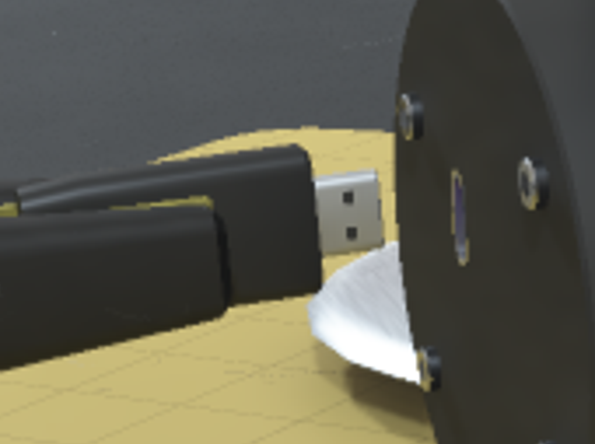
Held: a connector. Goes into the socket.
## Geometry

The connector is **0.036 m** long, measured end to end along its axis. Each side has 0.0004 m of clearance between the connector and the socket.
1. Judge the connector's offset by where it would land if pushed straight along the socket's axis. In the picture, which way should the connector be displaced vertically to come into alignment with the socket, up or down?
Down
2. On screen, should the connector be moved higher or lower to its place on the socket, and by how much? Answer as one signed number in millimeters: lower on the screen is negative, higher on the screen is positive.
-2.1 mm
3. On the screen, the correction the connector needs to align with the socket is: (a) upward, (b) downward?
(b) downward
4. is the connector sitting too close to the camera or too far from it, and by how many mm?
too close to the camera, 5.7 mm
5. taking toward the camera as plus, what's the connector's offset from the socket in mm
+5.7 mm
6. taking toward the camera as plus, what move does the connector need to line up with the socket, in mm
-5.7 mm
